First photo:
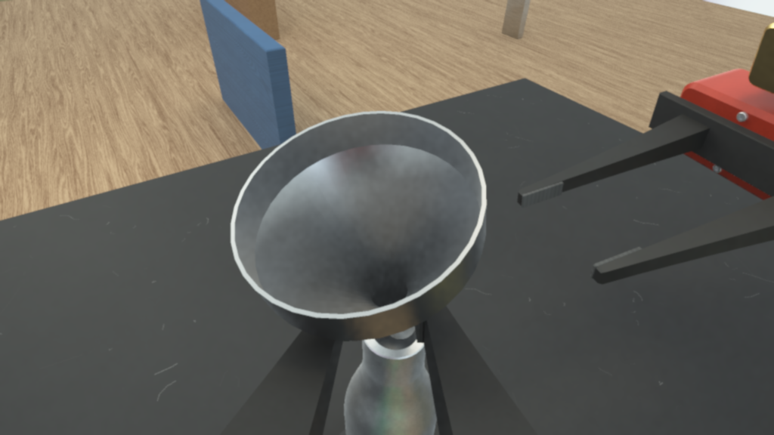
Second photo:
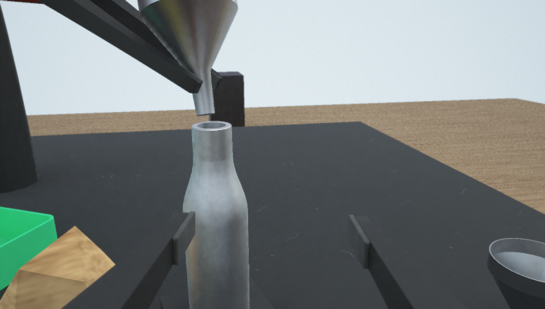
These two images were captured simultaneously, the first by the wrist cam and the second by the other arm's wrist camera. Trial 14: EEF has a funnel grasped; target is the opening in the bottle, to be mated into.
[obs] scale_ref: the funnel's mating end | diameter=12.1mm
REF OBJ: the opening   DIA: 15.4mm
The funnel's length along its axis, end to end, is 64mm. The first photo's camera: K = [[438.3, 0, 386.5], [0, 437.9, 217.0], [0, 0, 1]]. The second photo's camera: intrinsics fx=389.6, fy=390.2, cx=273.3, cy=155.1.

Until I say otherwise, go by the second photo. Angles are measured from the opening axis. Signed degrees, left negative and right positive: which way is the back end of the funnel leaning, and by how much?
-6°

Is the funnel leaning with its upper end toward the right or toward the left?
Its upper end is leaning toward the left.

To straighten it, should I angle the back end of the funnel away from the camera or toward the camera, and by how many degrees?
Toward the camera, 16 degrees

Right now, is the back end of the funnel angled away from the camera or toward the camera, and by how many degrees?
Away from the camera, 16 degrees

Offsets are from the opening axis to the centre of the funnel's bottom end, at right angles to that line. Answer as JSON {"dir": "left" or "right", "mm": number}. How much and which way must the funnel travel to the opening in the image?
{"dir": "right", "mm": 2.8}

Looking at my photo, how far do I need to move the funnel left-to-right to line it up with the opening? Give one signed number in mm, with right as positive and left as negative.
+2.8 mm
